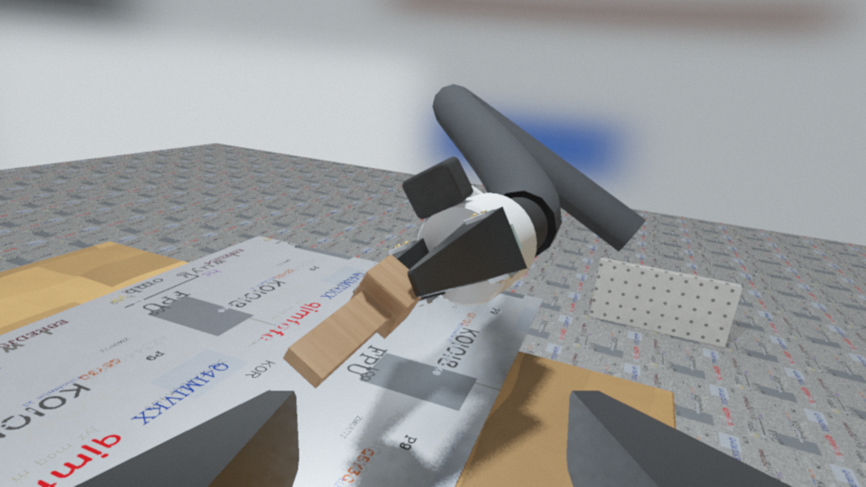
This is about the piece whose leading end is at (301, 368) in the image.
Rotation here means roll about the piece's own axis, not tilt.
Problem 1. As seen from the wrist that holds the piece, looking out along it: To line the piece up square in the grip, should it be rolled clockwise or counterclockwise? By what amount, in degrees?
counterclockwise, 29 degrees

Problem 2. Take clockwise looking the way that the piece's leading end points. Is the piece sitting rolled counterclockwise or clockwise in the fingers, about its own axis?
clockwise

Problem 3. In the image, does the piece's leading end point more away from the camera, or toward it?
toward
